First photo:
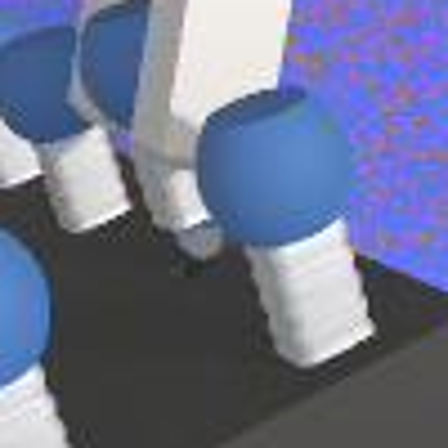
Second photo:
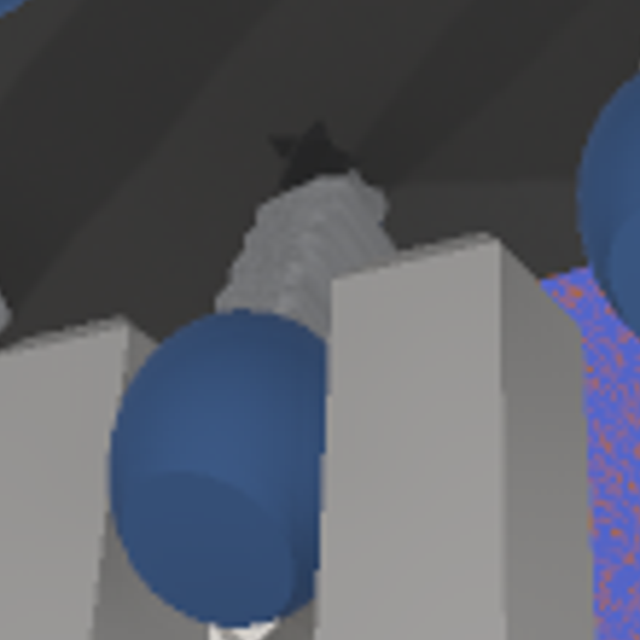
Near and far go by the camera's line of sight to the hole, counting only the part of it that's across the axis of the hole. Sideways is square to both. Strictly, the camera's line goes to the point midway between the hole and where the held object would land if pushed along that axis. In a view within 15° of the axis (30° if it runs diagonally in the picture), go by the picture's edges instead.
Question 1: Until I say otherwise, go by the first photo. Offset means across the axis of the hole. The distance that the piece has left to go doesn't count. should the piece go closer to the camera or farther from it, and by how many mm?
closer to the camera, 2.6 mm
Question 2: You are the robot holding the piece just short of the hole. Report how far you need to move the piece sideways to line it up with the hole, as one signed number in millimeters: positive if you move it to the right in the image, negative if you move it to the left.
-2.1 mm
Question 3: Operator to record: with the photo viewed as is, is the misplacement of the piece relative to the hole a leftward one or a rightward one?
Rightward
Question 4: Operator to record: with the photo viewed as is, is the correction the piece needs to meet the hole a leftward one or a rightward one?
Leftward
